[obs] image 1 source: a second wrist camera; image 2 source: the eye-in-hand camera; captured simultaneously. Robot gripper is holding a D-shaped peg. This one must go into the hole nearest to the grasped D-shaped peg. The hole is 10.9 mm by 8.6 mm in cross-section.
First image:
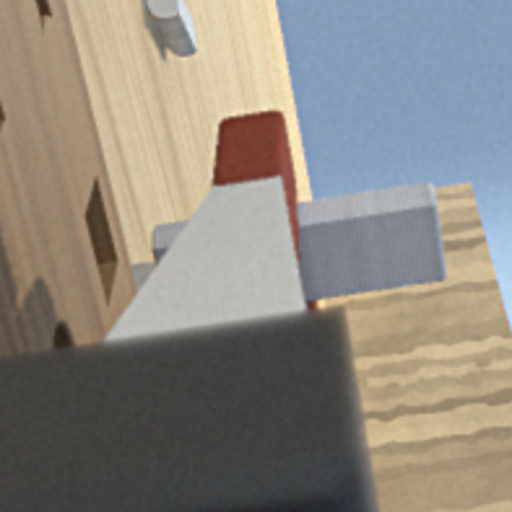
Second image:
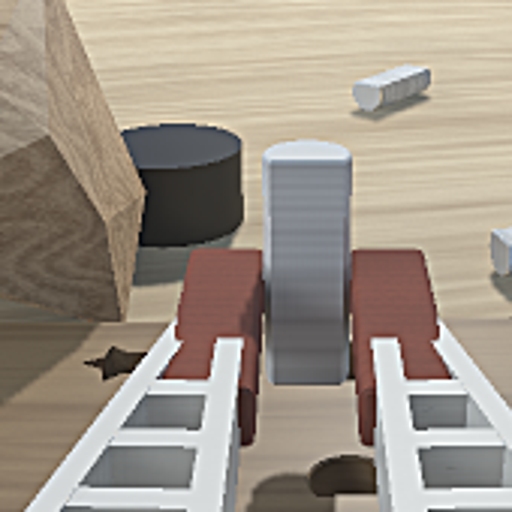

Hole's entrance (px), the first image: (68, 374)
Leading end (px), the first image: (162, 273)
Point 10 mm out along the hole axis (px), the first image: (164, 360)
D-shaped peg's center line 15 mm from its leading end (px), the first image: (300, 252)
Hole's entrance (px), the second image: (351, 479)
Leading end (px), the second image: (307, 374)
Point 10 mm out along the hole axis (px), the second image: (353, 412)
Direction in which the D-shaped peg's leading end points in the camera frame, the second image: [0.00, 0.92, 0.40]
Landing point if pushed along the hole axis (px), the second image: (306, 442)
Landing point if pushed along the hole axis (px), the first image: (68, 288)
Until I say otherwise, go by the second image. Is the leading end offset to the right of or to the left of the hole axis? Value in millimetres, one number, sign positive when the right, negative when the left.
-5.9
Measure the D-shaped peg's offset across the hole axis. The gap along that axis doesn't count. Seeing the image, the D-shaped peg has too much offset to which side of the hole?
The left
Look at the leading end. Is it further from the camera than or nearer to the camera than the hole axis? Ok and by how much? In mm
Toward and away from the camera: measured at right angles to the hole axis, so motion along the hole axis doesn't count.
8.7 mm further
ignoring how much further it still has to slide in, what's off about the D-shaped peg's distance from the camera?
it's too far
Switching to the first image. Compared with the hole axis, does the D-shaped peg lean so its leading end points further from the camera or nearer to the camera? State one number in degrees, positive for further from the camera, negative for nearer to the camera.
0
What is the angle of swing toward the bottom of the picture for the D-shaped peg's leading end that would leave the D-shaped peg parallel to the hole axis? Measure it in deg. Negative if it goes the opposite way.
0
